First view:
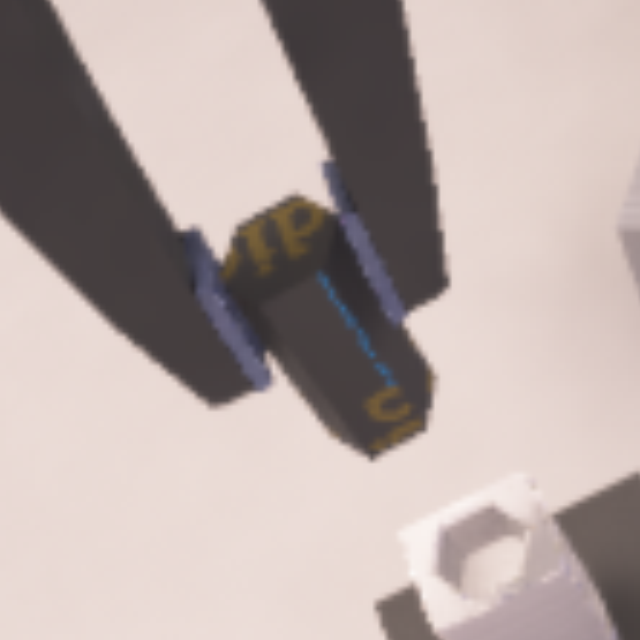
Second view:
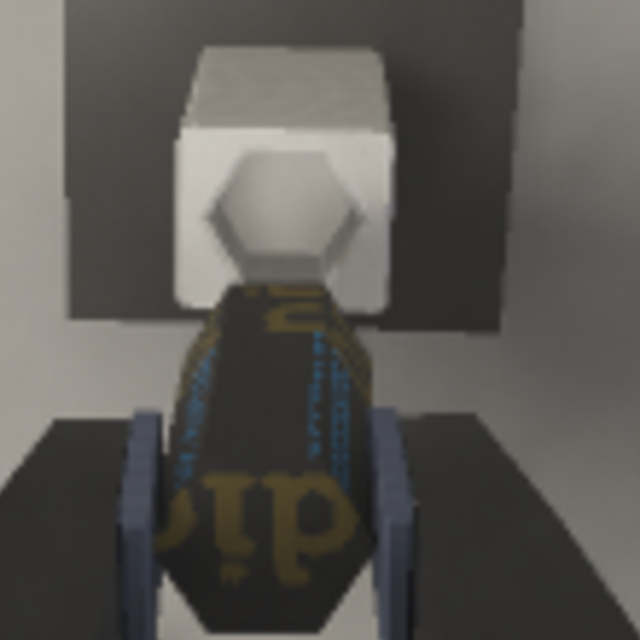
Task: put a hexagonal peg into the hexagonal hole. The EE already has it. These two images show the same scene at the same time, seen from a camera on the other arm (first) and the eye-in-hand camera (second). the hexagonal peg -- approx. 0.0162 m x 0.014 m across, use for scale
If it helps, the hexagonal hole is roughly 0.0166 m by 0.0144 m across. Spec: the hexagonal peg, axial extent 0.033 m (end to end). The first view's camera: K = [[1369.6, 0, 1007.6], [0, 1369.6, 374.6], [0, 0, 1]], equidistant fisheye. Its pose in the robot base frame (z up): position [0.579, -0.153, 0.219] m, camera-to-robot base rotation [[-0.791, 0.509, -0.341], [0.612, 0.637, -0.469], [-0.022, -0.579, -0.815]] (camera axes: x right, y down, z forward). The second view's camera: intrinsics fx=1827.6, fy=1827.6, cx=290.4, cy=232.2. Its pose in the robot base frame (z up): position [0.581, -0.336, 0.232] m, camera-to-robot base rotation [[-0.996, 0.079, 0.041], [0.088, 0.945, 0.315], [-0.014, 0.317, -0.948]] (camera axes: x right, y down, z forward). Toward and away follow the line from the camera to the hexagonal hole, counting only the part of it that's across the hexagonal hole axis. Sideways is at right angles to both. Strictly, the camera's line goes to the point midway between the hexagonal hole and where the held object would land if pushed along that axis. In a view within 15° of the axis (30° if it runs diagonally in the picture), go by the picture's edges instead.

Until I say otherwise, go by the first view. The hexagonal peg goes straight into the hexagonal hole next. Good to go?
Not yet. Roll the hexagonal peg 2° clockwise, as seen from its rear end. Then guide it straight in.
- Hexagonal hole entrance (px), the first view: (479, 548)
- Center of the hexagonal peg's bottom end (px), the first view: (383, 406)
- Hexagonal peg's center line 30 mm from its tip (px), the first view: (286, 261)
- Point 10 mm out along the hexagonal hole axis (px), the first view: (456, 515)
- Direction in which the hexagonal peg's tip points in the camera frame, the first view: [0.02, 0.56, 0.83]
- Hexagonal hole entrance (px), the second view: (284, 222)
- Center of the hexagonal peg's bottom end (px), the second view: (277, 357)
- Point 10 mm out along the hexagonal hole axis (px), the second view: (282, 253)
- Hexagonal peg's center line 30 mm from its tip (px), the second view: (263, 528)
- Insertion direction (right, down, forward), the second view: [0.01, -0.32, 0.95]
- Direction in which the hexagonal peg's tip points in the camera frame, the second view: [0.03, -0.34, 0.94]
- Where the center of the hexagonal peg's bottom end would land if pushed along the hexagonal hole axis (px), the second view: (284, 221)
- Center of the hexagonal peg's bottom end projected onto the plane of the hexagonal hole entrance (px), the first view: (479, 548)

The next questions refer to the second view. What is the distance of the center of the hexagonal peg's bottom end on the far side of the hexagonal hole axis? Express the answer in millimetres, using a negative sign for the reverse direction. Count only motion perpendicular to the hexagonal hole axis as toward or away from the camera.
-0.1
